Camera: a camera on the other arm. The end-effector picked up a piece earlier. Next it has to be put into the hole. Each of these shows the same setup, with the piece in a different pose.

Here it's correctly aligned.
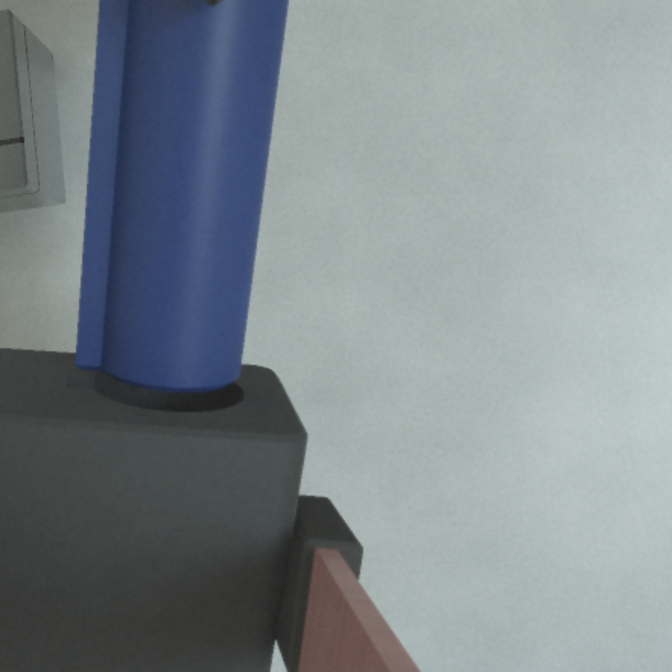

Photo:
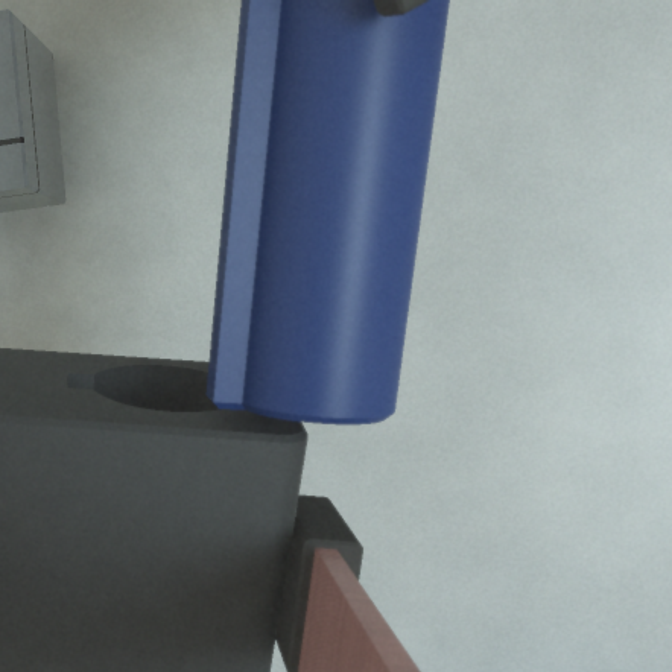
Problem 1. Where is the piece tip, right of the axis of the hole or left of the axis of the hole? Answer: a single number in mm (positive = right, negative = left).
23
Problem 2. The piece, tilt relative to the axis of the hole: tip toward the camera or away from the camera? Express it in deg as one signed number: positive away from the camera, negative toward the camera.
-8.4

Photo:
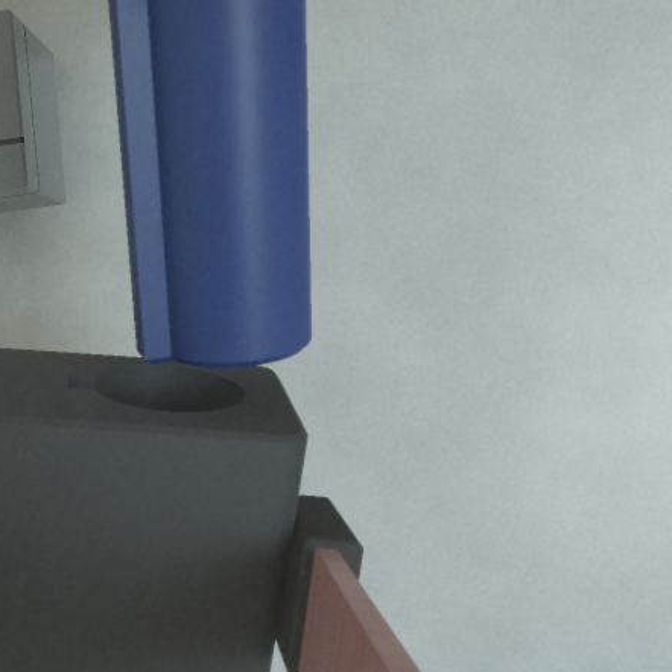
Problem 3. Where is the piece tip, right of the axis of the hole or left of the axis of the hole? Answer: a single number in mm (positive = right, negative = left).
11

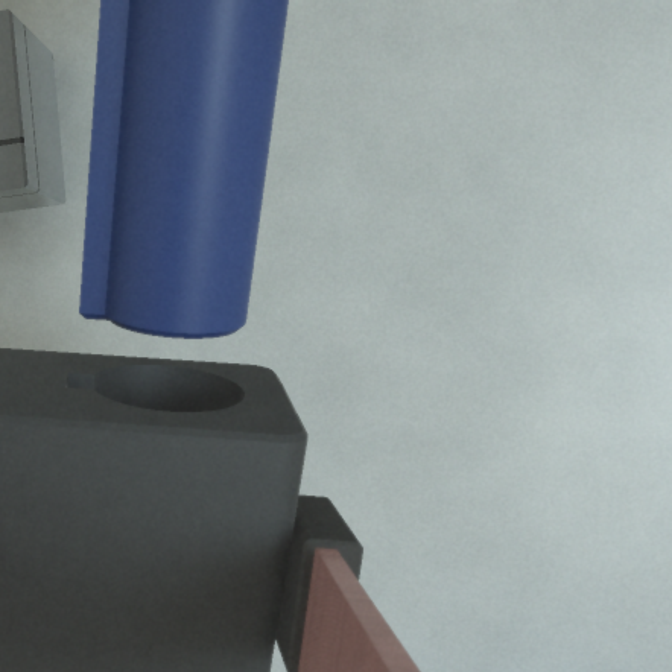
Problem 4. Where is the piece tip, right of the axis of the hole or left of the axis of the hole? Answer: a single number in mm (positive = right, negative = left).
0
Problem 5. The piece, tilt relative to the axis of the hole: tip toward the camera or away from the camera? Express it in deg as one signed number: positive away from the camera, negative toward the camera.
-0.1

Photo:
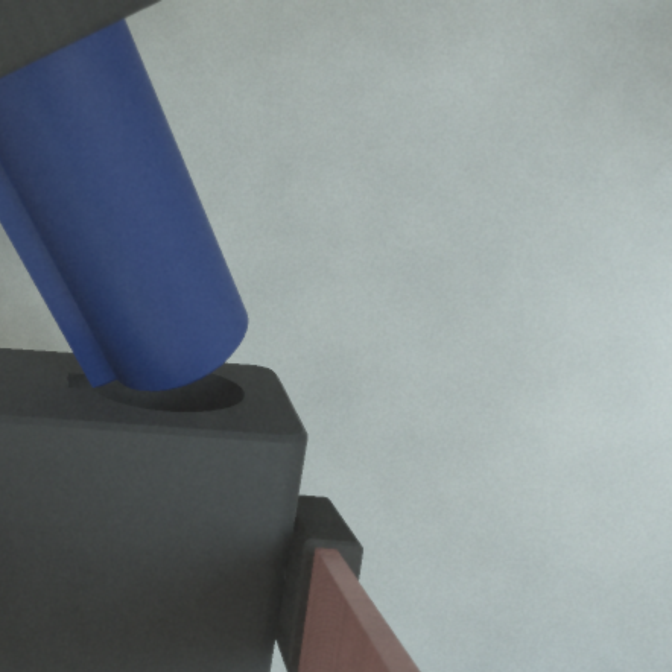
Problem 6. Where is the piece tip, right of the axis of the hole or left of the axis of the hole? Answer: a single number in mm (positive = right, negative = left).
2
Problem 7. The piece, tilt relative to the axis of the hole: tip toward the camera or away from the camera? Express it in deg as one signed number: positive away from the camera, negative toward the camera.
23.0

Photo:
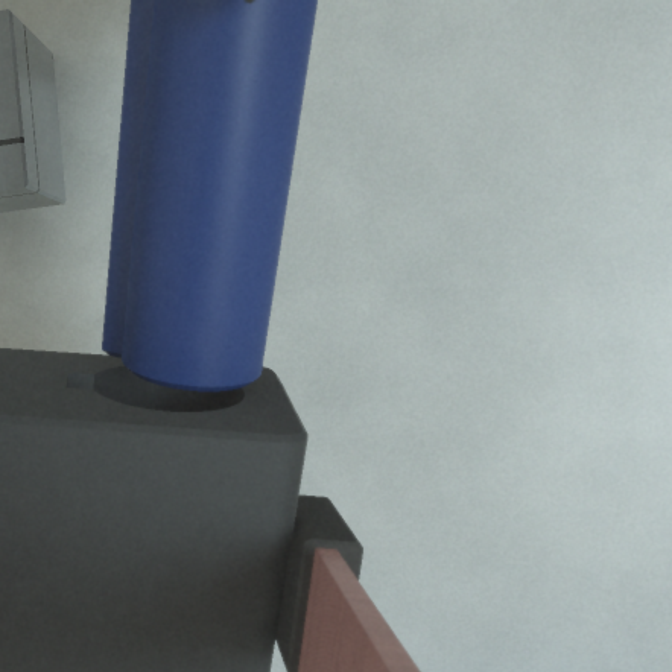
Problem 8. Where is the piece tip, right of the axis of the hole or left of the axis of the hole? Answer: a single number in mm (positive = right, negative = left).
4
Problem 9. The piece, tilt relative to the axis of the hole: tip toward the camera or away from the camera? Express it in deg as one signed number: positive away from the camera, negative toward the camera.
1.6

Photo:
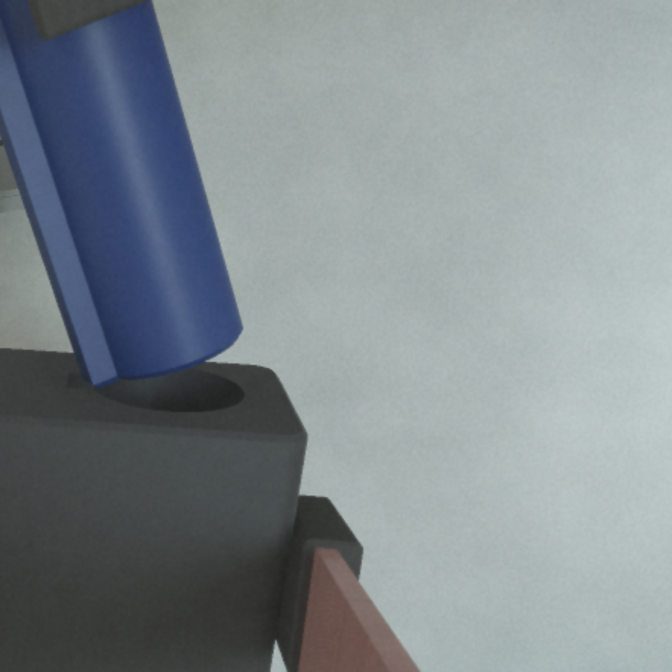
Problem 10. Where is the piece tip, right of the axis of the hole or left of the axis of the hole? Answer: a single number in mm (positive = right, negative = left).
1

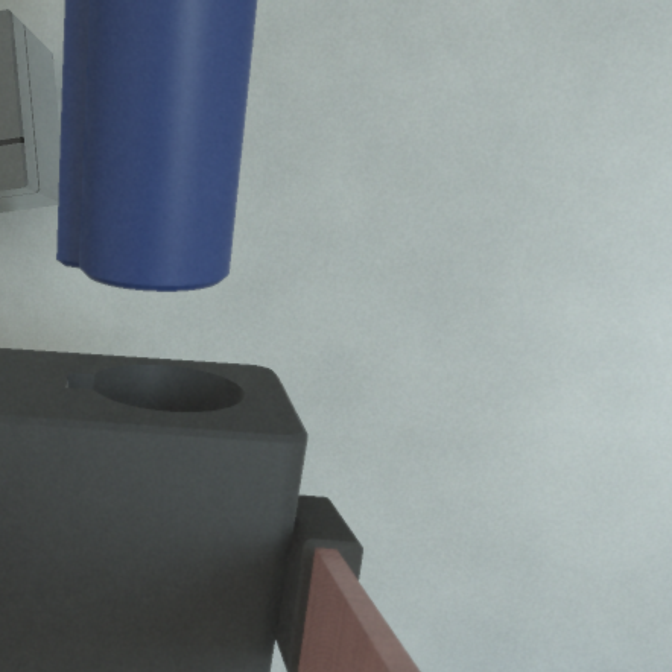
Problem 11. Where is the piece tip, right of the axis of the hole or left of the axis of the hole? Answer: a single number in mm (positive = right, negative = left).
-4
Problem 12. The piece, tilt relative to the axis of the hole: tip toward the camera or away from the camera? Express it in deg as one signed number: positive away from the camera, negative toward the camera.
2.0
